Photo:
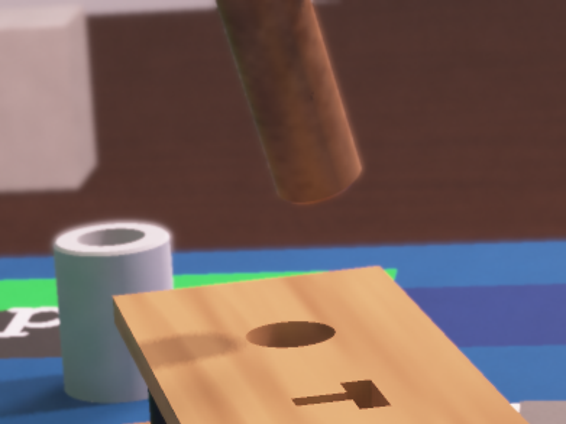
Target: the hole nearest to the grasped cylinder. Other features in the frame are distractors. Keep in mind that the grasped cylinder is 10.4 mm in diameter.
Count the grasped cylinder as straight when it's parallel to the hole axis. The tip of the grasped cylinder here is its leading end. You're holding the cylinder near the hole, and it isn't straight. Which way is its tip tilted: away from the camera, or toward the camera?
away
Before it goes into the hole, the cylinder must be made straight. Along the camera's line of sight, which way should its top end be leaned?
Away from the camera
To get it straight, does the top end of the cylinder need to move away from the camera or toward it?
Away
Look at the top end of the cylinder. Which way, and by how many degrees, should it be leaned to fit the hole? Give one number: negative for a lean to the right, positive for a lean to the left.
-13.3°
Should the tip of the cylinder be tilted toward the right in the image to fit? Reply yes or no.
no
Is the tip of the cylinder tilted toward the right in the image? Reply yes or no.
yes
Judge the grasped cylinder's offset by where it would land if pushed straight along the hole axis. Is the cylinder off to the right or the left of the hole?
It's off to the right.
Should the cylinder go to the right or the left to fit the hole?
It should go to the left.
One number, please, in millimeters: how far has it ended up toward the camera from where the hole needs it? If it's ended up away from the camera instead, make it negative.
-4 mm
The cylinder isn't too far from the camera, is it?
Yes, it is.
